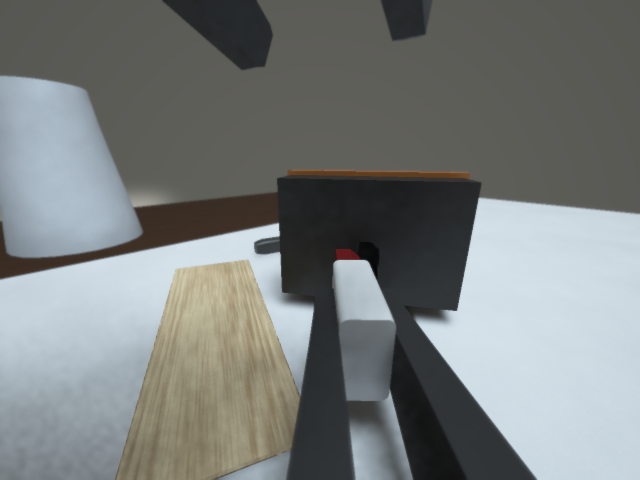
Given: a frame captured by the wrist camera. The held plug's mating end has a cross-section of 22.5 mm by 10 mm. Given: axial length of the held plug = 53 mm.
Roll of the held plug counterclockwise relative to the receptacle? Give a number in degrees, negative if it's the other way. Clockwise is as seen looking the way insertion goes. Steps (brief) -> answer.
Across its tip, its midline runs from [335, 273] to [358, 273]
Matched to the receptacle, that would run from [335, 272] to [358, 273]
So it's rolled about 1° counterclockwise
Answer: 1

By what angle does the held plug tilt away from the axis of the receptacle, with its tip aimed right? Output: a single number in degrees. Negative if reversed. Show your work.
Tip at [346, 273]
50 mm back along its center line: [363, 355]
If it were straight, that would be at [326, 351]
The difference has a component of 37.1 px right
At about 3.93 px/mm, that's 37.1 / 3.93 = 9.4 mm
Its tail end leans asin(9.4 / 50) = 11° that way, so its tip points left
Answer: -11
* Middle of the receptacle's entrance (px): [367, 265]
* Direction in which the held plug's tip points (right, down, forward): [0.01, -0.32, 0.95]
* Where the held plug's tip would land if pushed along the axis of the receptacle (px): [349, 263]
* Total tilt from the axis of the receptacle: 11°
